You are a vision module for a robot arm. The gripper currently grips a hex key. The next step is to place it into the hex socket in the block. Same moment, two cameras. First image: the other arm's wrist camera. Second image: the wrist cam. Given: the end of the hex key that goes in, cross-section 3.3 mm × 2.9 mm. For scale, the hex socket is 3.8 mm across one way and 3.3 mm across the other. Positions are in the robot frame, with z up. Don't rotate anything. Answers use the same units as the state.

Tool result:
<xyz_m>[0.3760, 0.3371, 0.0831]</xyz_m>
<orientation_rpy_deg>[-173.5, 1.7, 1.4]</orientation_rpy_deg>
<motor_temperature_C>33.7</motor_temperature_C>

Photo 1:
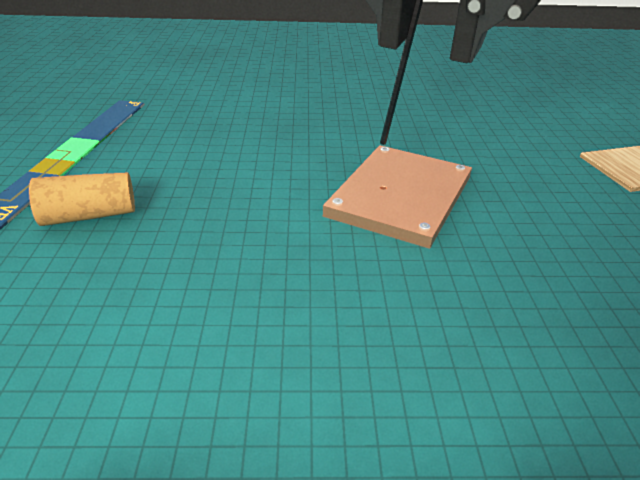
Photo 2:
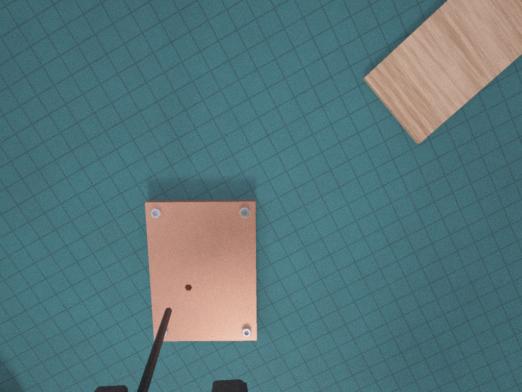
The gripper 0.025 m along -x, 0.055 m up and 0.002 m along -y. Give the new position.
[0.3510, 0.3351, 0.1381]
